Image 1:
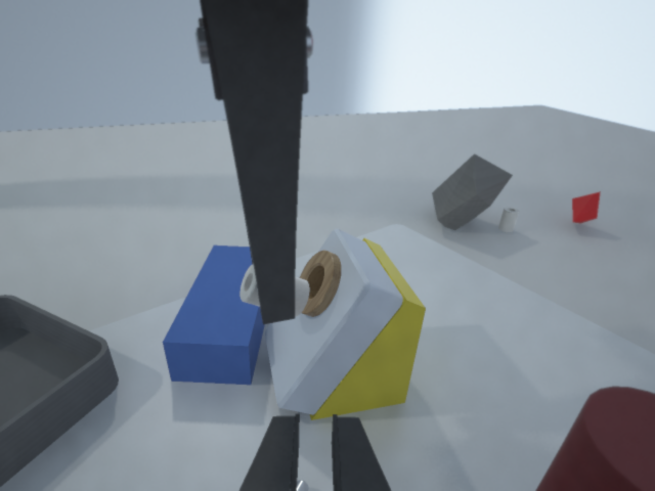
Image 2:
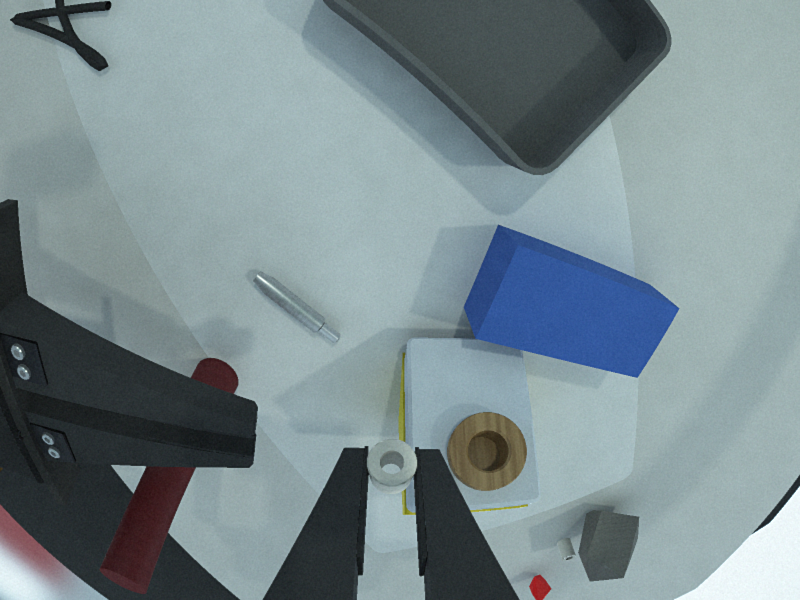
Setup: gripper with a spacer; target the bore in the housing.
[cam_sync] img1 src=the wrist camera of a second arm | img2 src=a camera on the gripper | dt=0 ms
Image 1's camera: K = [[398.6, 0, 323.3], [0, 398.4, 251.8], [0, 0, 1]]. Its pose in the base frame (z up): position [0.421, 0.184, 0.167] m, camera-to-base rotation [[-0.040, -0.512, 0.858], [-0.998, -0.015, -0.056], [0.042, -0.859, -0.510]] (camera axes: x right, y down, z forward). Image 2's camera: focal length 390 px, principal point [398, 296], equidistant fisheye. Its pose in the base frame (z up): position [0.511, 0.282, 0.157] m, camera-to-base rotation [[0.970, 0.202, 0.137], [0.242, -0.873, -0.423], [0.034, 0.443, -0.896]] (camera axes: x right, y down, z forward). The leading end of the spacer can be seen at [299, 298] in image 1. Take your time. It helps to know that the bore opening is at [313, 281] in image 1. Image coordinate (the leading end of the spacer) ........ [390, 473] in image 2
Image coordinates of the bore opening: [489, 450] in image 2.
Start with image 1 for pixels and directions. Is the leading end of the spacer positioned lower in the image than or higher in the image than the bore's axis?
lower
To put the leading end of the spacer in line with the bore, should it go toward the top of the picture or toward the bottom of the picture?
up
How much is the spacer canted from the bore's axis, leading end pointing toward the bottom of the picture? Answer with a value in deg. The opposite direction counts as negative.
-2.3
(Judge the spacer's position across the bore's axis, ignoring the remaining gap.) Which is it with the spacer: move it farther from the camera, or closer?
Move it farther from the camera, 39.9 mm.
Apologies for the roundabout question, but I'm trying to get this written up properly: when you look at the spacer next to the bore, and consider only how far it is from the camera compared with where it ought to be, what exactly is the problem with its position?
It's too close to the camera
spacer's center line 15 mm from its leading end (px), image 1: [261, 286]
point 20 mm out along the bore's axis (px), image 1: [276, 266]
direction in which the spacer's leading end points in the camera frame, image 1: [0.83, 0.32, 0.46]
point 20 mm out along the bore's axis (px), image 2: [504, 438]
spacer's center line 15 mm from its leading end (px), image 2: [391, 465]
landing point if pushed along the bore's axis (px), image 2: [388, 481]
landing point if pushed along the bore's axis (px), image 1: [350, 316]
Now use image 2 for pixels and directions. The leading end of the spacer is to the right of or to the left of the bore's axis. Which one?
left
